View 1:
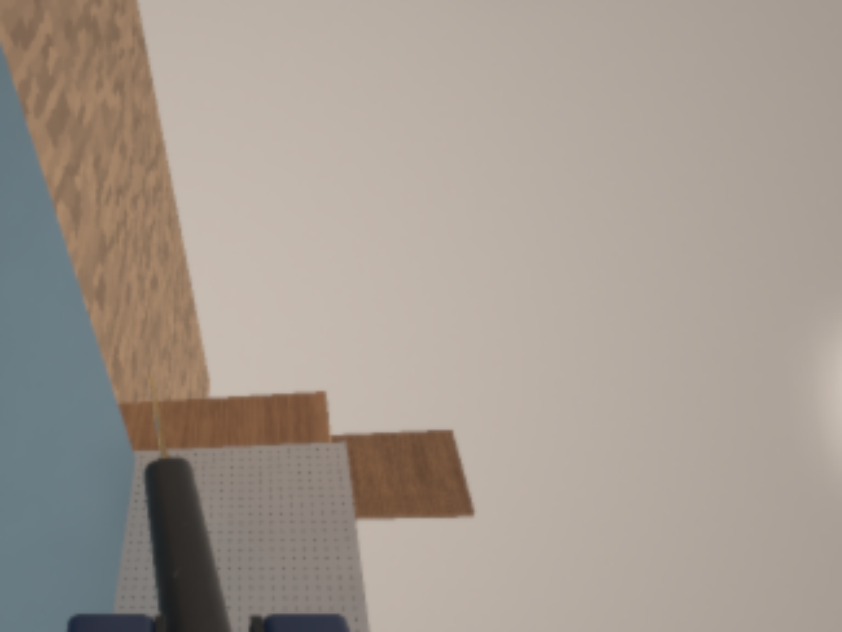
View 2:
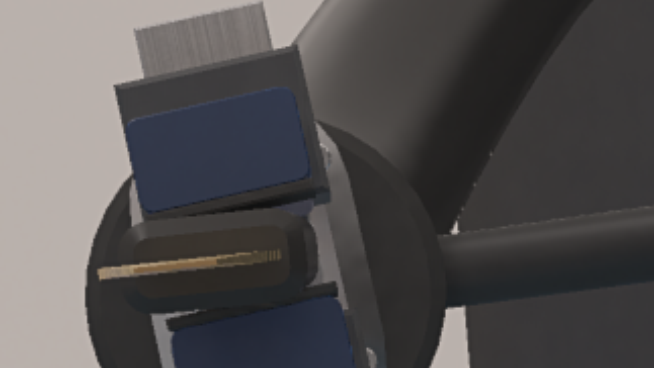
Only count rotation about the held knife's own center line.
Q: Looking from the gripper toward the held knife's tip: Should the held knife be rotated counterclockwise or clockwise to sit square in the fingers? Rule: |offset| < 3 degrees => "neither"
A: Clockwise
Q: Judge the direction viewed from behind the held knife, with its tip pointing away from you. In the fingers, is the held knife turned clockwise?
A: No
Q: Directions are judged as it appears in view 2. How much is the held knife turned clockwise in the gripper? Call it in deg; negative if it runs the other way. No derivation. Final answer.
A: 7
